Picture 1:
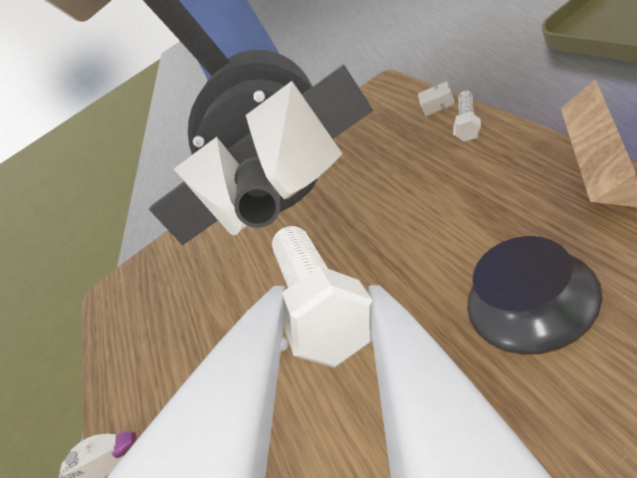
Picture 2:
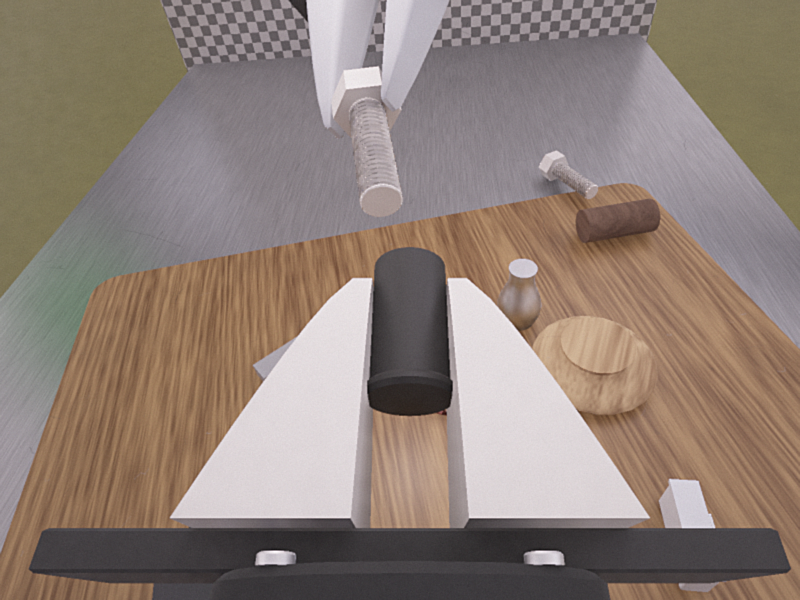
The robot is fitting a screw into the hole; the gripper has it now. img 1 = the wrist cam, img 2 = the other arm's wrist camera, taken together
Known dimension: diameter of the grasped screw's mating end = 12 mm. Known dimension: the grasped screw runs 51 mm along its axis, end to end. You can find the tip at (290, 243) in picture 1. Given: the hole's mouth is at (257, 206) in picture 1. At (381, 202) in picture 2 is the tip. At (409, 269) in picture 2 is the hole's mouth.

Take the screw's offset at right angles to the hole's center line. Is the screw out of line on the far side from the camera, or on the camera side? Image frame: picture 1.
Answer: On the far side from the camera, 1.6 mm.
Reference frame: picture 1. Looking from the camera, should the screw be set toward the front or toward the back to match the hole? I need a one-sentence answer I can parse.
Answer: It should be set toward the front.
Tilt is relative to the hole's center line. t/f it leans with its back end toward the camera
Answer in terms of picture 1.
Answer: true
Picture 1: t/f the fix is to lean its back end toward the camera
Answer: false
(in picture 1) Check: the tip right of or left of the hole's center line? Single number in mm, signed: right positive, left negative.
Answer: 10.4
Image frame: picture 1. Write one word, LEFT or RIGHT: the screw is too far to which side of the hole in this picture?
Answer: RIGHT
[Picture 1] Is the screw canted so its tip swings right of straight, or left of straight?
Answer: Left
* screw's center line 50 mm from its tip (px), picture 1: (333, 328)
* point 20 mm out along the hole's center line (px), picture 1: (256, 229)
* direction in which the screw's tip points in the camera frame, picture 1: [-0.24, -0.37, 0.90]
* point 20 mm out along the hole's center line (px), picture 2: (409, 204)
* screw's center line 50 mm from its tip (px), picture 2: (364, 95)
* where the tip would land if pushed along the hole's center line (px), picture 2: (378, 287)
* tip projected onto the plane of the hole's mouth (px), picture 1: (286, 210)
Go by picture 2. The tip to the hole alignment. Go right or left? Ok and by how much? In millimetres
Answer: right, 7.3 mm
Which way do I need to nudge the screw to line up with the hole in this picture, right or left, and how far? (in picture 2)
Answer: Right, 7.3 mm
